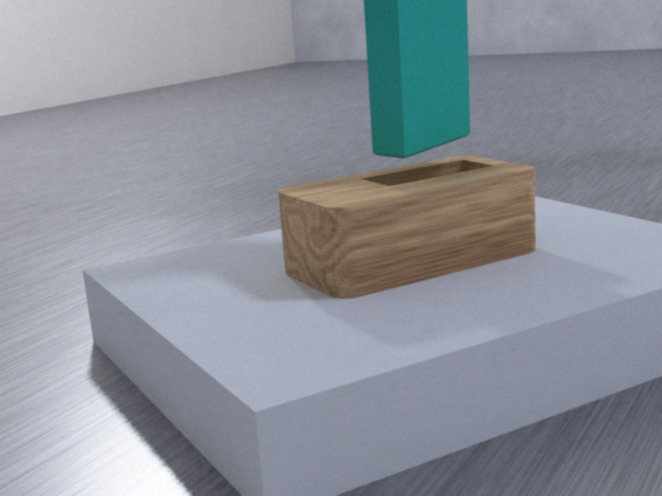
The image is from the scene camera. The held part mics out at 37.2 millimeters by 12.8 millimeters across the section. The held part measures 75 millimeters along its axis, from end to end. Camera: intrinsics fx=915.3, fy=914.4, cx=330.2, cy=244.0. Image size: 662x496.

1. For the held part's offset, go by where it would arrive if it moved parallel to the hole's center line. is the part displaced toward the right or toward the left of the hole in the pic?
toward the left

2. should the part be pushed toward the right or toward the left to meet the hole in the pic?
toward the right

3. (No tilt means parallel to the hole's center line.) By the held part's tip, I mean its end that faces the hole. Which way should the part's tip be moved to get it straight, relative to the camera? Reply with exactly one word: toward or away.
toward

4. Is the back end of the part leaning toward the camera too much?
Yes

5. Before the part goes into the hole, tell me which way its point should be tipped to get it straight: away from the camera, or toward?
Toward
